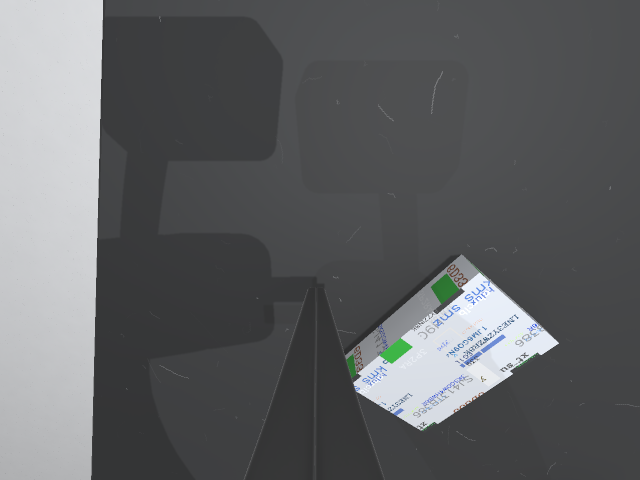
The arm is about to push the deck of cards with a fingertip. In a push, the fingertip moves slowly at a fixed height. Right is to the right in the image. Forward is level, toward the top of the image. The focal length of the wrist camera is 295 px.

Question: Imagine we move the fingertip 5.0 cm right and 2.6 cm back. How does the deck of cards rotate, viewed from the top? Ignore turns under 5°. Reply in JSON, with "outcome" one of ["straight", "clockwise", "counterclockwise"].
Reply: {"outcome": "straight"}
